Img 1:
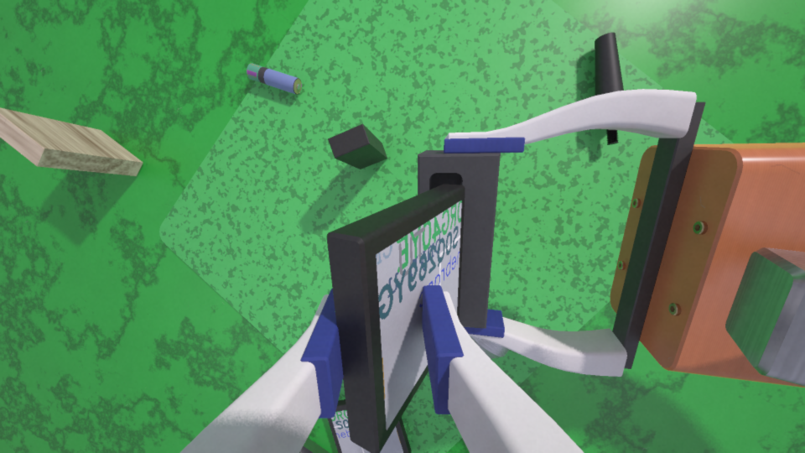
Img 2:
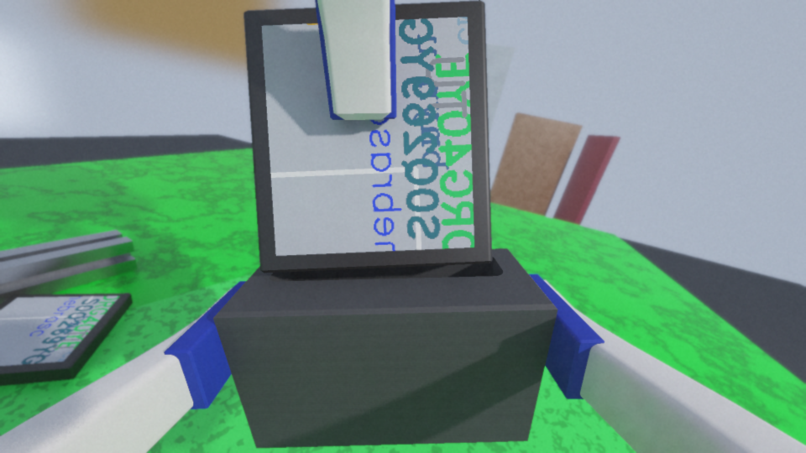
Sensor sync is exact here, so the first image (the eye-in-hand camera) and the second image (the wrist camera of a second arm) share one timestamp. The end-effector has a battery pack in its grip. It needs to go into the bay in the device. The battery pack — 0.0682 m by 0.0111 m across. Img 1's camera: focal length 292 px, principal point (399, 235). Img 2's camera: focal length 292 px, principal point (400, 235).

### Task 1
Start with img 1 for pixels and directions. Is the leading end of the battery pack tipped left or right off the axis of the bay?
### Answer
Right
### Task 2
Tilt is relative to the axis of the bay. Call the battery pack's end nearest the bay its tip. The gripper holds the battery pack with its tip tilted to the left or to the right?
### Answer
The tip is tilted to the right.
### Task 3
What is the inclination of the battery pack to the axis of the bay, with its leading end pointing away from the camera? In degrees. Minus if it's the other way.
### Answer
-1
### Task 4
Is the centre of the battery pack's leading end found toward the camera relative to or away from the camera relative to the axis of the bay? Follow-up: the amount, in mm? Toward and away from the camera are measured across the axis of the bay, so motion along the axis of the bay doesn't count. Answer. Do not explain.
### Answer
Away, 3 mm
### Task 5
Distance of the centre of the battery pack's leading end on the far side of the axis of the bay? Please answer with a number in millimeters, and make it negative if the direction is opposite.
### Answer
3
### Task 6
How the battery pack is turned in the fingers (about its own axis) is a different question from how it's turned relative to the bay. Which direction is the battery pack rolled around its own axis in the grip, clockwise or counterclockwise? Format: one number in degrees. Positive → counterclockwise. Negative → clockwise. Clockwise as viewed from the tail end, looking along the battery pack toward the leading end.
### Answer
0
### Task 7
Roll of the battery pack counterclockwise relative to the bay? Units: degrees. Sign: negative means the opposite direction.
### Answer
0
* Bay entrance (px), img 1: (443, 249)
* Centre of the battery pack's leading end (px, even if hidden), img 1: (451, 256)
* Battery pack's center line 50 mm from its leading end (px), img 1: (399, 311)
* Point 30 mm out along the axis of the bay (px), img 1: (442, 277)
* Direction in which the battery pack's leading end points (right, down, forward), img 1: [0.49, -0.30, 0.82]
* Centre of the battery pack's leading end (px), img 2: (377, 265)
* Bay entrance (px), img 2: (387, 266)
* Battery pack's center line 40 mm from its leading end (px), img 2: (371, 134)
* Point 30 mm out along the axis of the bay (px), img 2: (383, 173)
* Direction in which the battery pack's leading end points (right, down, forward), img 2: [0.04, 1.00, 0.05]
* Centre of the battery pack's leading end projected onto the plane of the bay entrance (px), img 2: (377, 272)
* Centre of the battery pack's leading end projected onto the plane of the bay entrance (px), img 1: (451, 254)
